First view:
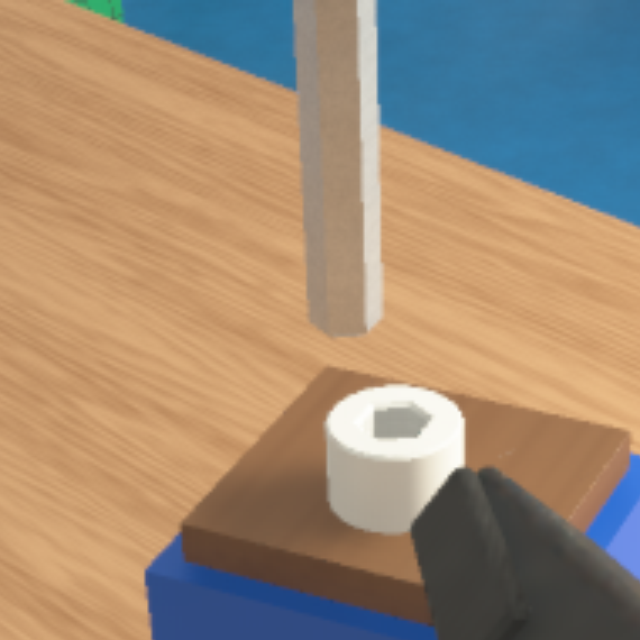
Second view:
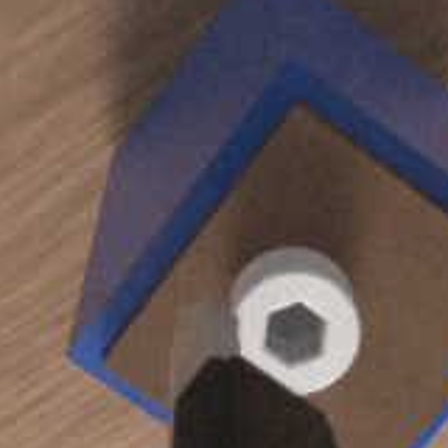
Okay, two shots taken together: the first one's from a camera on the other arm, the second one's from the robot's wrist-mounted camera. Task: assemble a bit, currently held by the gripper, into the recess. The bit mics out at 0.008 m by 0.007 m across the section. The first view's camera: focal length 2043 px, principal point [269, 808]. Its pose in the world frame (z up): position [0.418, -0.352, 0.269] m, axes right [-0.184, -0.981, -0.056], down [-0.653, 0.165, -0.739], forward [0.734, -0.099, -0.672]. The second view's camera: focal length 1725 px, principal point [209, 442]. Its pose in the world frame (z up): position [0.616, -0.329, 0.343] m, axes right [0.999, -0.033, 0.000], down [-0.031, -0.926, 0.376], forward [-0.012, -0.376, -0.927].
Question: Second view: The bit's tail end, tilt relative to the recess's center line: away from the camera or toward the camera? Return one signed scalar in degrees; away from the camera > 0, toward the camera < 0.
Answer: 0

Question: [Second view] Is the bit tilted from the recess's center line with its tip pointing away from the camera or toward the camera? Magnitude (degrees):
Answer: 0°

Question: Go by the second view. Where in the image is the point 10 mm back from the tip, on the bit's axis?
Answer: [205, 358]

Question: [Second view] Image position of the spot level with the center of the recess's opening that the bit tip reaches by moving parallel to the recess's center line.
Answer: [206, 278]

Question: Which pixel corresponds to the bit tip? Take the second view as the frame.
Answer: [205, 329]

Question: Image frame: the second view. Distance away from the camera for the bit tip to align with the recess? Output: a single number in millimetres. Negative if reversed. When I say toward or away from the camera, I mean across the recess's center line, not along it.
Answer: 8.1

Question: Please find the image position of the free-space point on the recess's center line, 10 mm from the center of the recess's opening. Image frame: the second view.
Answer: [299, 360]

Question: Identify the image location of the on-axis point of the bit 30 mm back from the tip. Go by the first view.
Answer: [336, 49]

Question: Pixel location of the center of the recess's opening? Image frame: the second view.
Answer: [295, 333]

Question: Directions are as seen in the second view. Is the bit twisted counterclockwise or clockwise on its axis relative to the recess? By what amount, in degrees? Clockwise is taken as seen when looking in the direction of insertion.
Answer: 0°

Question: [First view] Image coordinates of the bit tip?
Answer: [345, 322]

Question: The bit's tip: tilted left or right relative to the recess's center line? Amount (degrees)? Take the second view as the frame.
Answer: 0°

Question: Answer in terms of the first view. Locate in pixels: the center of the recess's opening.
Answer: [393, 419]

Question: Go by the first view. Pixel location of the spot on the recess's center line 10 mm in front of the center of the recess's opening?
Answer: [392, 345]

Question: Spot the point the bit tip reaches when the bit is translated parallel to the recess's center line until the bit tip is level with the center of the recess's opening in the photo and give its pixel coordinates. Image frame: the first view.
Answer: [351, 478]

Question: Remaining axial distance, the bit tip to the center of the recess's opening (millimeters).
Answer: 19.9 mm
